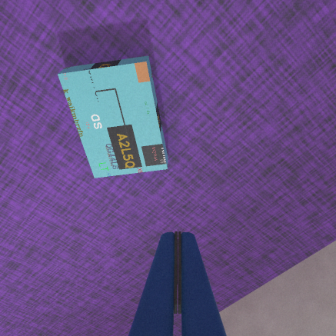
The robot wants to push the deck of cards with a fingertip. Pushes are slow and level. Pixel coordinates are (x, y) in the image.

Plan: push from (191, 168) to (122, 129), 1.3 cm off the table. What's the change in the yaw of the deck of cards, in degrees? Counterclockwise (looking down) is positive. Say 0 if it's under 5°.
-19
